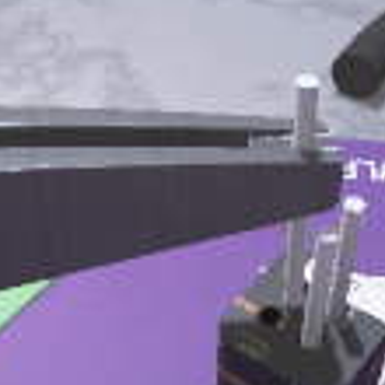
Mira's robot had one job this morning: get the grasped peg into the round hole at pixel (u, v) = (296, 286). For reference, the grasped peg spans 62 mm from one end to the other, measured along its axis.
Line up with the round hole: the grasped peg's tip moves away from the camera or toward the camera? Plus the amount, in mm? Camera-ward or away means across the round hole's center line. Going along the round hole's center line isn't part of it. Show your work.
Tip at [293, 300], round hole at [296, 286]
Gap along the axis ≈ 1.1 mm
Pushed straight in, it lands at [292, 303]
Its miss has a component of 16.9 px toward the camera
Scale that way ≈ 3.11 px/mm
Offset = 16.9 / 3.11 = 5.4 mm
=> 5.4 mm away
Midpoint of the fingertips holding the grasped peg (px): [333, 164]
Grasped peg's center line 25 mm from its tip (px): [298, 223]
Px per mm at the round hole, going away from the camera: 3.1
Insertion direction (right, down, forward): [0.03, 0.66, 0.75]
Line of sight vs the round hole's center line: 42 degrees
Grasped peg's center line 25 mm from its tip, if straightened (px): [302, 225]
